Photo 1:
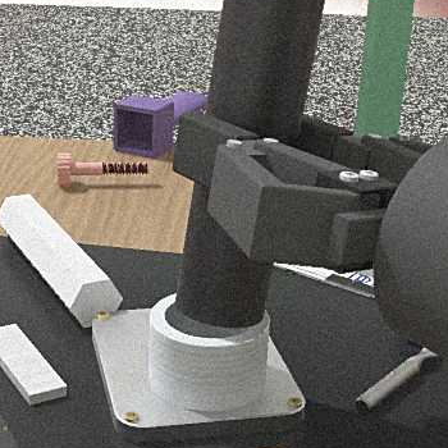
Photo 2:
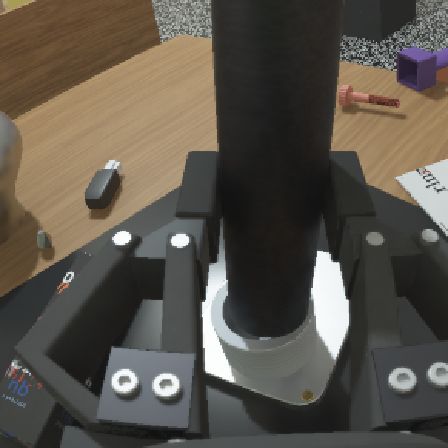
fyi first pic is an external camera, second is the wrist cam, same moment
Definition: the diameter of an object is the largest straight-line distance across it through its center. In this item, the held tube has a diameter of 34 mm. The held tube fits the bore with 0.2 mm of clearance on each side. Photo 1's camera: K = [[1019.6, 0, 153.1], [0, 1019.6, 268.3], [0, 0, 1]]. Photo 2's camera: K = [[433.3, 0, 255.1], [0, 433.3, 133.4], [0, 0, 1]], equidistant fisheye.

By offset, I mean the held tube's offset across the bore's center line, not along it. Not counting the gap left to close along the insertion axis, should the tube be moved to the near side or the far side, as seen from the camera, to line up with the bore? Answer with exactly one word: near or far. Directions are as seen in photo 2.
far

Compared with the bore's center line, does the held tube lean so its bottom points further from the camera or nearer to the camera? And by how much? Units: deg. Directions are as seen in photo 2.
Further, 2°

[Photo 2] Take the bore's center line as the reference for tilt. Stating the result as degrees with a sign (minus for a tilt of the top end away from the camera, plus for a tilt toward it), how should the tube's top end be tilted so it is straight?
-2°

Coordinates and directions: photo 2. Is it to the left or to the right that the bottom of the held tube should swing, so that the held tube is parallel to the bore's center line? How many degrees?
Right, 8°

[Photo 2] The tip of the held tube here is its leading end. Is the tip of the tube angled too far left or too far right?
Too far left
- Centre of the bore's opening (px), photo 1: [209, 316]
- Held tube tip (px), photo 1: [219, 308]
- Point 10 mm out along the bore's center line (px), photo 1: [210, 292]
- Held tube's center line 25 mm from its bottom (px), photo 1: [230, 247]
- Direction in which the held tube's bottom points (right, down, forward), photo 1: [-0.14, 0.92, 0.36]
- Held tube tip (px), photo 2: [268, 304]
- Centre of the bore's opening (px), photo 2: [261, 306]
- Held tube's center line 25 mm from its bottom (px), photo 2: [270, 267]
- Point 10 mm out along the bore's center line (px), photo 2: [258, 292]
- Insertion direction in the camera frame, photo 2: [0.14, 0.84, 0.52]
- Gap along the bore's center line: 2.6 mm
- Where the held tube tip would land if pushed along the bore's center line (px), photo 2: [269, 307]
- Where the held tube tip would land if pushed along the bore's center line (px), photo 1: [218, 314]
